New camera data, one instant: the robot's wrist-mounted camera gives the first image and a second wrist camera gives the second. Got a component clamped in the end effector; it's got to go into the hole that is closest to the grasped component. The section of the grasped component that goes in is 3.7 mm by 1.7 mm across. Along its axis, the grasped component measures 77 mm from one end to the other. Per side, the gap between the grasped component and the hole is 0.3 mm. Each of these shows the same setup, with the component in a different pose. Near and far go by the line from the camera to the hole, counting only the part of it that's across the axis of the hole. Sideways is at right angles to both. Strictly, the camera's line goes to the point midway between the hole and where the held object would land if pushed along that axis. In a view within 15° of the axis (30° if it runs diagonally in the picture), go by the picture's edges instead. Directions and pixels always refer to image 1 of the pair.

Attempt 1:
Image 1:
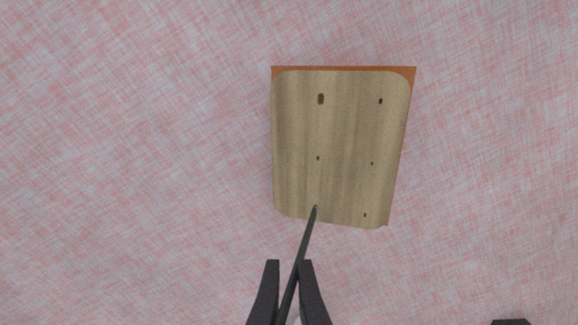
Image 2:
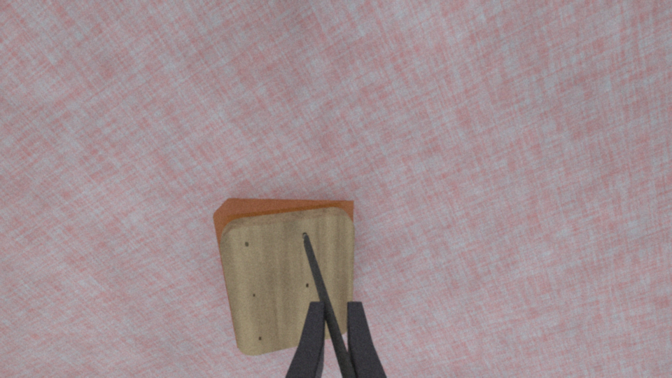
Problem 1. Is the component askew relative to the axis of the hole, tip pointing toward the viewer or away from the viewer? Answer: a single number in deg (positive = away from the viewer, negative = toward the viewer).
0.0

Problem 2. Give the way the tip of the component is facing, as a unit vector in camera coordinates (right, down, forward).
[0.26, -0.36, 0.89]

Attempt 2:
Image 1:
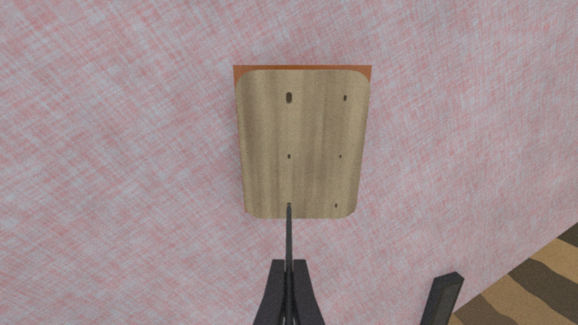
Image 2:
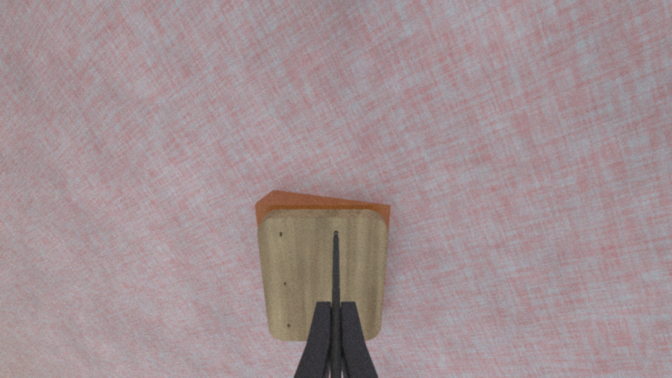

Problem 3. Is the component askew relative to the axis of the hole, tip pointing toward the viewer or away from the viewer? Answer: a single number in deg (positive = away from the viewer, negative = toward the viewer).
0.0

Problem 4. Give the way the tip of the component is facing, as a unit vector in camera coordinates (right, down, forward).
[0.00, -0.38, 0.92]

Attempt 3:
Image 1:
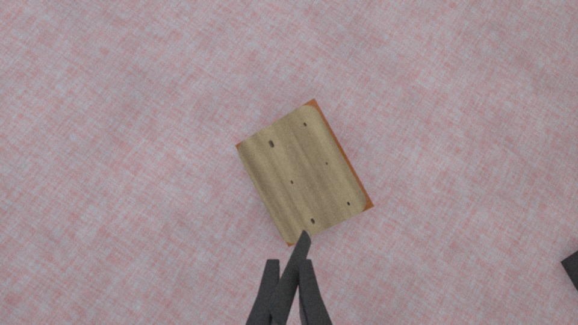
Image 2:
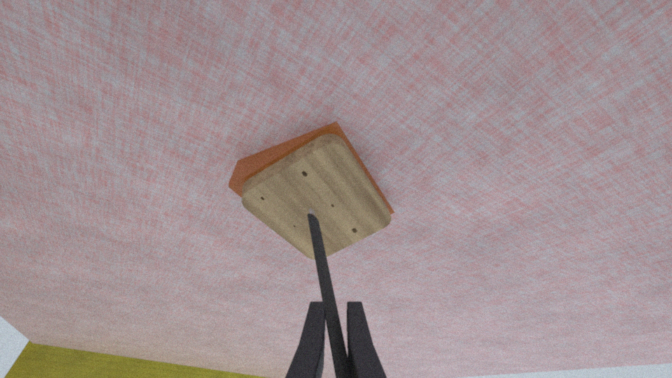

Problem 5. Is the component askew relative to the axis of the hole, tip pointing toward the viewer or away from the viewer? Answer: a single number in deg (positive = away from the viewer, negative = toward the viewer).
0.0

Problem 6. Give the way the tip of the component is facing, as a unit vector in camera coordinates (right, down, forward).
[0.20, -0.04, 0.98]

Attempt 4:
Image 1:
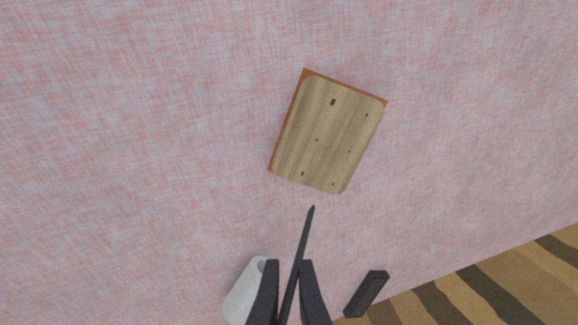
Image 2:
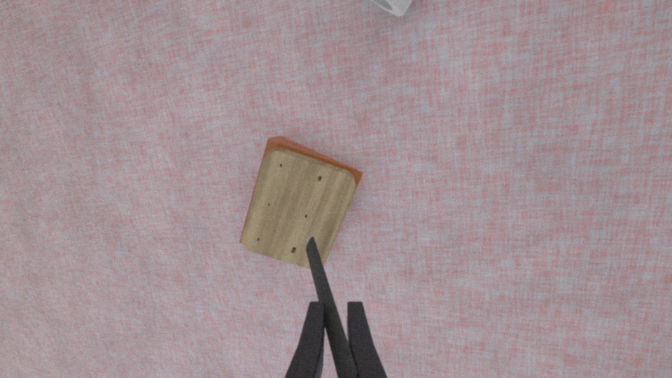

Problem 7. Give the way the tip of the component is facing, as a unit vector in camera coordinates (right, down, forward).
[0.23, -0.39, 0.89]

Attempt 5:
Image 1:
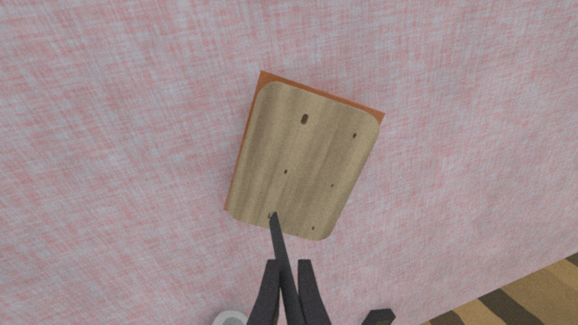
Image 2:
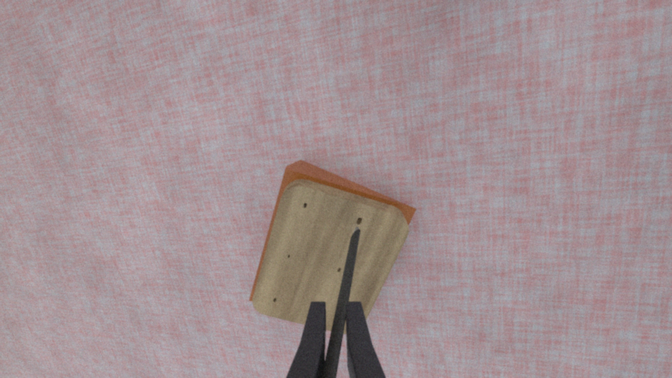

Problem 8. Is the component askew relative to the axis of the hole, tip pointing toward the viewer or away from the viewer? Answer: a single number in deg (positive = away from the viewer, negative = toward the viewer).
6.2

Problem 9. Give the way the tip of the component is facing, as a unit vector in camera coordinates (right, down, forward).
[-0.17, -0.29, 0.94]

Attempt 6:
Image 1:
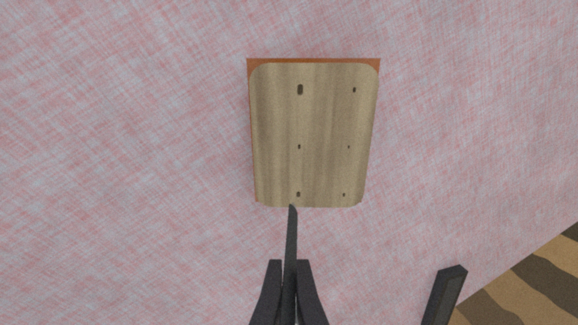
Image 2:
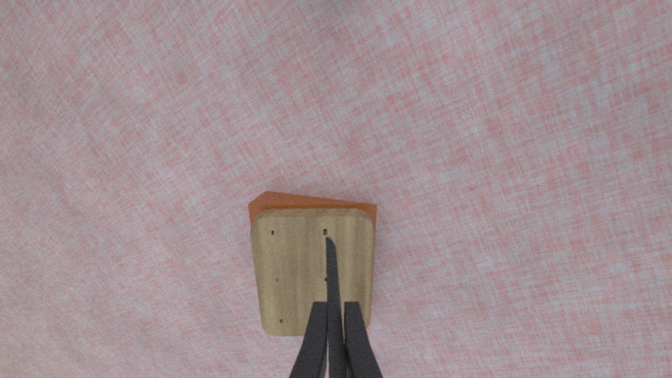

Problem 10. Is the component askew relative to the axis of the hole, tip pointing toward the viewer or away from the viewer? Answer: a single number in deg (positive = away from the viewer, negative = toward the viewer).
-1.1

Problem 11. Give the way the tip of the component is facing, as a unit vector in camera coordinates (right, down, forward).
[0.05, -0.41, 0.91]
